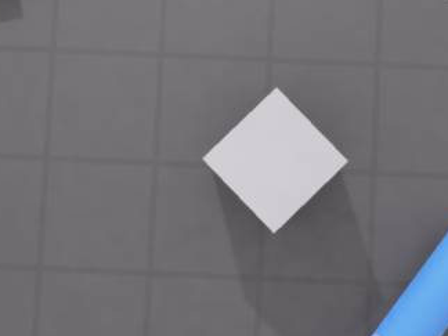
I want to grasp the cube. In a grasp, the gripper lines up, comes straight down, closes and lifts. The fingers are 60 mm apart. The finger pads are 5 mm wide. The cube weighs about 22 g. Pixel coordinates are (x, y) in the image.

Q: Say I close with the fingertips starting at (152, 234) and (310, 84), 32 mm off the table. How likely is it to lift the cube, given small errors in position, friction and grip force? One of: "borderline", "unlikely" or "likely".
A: unlikely
